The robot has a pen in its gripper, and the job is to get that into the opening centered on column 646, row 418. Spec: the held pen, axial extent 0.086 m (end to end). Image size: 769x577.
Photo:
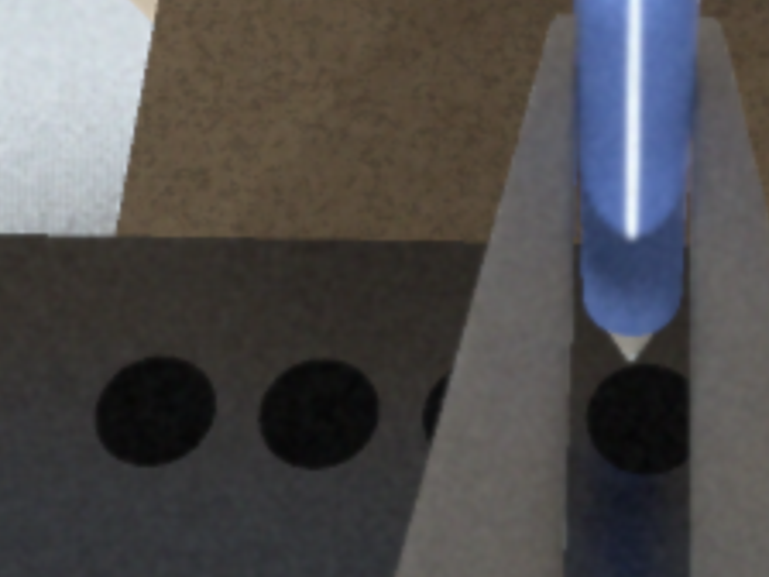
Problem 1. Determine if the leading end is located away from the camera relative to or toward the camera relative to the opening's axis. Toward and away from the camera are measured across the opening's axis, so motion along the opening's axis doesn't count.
away
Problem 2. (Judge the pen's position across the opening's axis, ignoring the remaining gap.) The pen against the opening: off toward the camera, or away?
away
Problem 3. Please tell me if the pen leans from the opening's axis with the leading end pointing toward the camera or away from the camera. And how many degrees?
0°
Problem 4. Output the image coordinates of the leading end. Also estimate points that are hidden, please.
(631,356)
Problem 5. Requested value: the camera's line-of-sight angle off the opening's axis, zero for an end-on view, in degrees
23°
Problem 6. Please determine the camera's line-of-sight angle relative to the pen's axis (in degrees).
25°
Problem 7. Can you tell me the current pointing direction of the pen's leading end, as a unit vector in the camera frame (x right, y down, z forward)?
[-0.01, 0.53, 0.85]
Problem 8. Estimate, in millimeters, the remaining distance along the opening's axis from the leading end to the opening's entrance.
1.3 mm
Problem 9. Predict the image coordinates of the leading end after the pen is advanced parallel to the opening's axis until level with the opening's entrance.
(631,361)
